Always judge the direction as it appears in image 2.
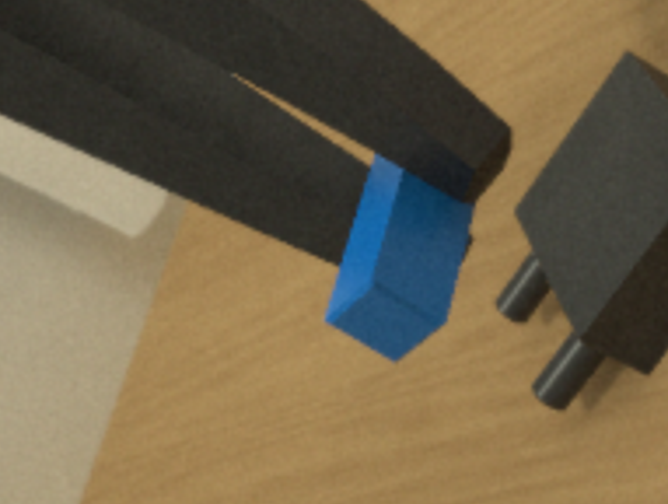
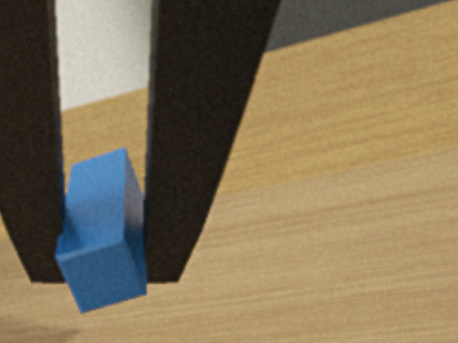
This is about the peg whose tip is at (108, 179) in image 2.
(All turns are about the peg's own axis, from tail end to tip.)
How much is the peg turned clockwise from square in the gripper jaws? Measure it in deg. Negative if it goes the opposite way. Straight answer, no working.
-20
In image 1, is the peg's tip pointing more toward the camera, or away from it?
toward
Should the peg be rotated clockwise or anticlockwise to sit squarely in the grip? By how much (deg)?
clockwise, 20°
